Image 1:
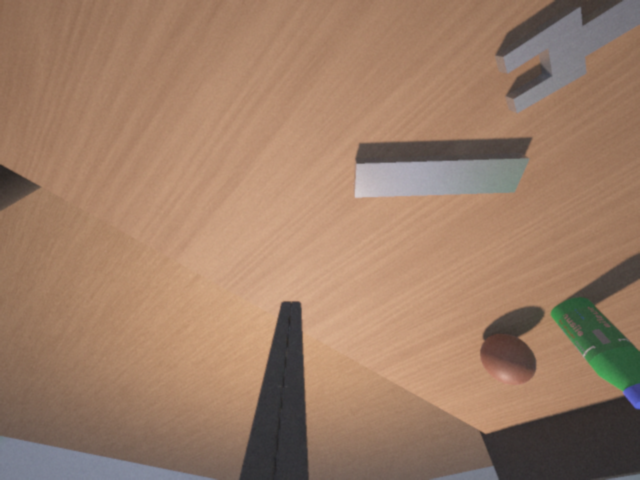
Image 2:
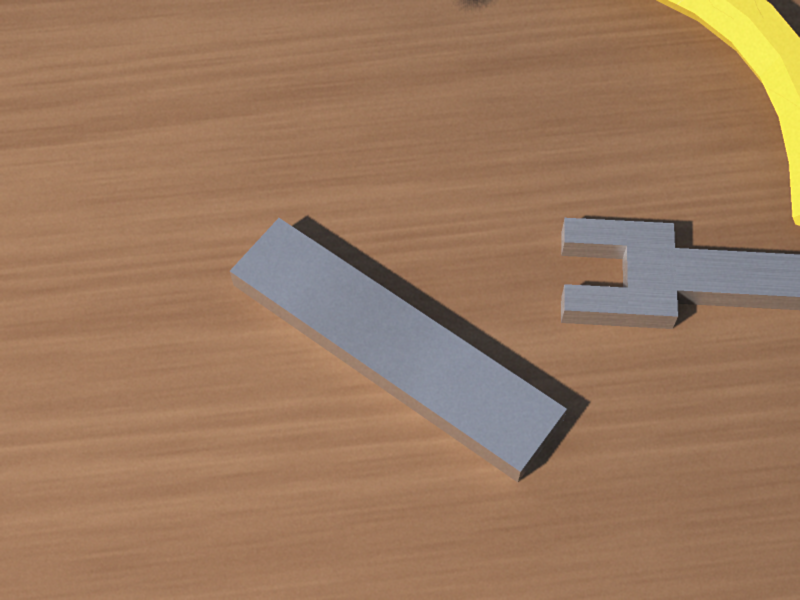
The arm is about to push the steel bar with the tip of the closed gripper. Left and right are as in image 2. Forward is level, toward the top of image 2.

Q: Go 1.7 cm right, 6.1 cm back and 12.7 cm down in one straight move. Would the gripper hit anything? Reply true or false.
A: false
